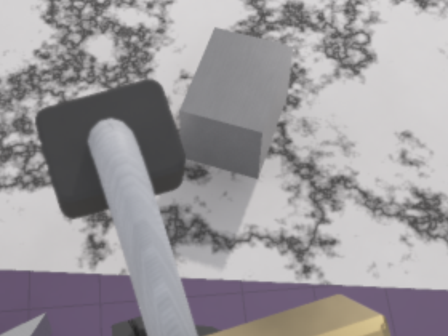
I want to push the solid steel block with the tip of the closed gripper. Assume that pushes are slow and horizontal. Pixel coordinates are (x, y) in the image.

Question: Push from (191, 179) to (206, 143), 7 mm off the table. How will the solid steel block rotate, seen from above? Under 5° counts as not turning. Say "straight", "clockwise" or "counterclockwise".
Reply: clockwise
